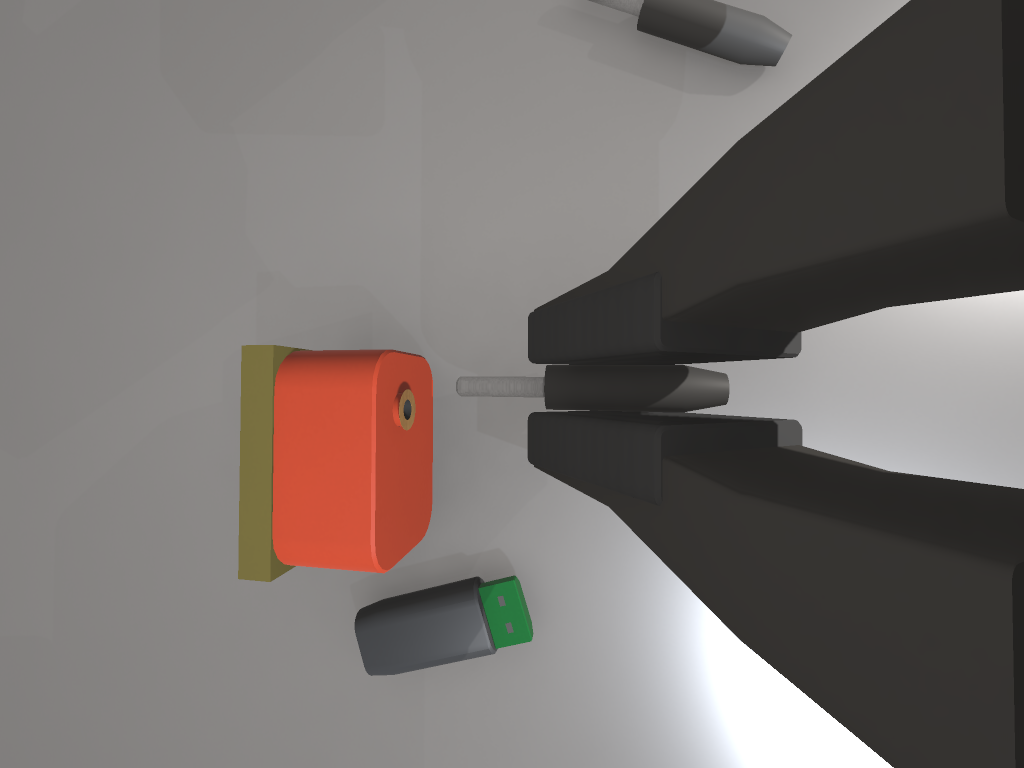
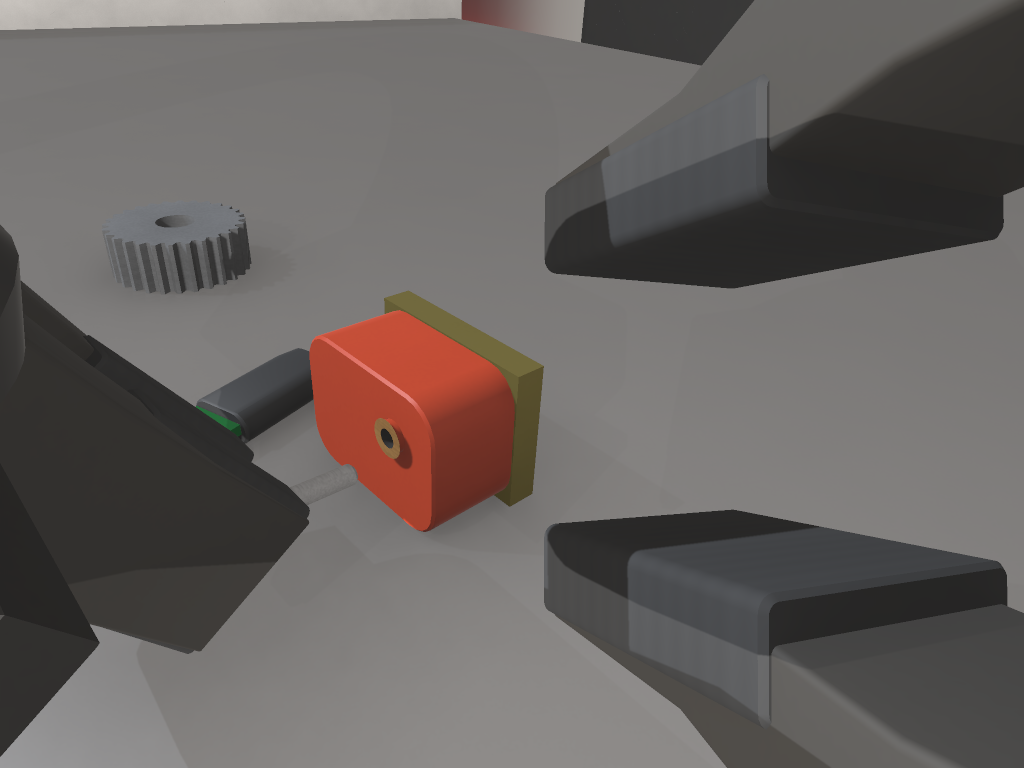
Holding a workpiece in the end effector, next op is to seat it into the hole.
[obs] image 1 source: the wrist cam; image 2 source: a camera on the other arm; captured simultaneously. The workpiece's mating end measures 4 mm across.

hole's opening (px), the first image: [407, 409]
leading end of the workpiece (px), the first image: [457, 386]
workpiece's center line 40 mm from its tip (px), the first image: [667, 388]
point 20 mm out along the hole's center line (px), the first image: [503, 411]
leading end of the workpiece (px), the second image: [353, 473]
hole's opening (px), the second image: [387, 438]
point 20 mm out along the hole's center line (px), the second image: [293, 480]
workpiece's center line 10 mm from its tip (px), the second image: [303, 494]
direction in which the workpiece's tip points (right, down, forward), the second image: [0.74, -0.29, 0.61]
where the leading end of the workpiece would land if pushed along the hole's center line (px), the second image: [402, 450]
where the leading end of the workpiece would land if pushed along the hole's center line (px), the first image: [407, 386]
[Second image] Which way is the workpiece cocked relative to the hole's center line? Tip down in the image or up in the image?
down
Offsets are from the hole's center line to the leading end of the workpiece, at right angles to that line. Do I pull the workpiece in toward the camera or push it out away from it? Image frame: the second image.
Push it out away from the camera, 4 mm.
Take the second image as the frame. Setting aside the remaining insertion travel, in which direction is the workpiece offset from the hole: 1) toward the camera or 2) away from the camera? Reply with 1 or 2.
1
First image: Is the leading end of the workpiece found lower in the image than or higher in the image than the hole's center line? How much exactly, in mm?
higher, 5 mm
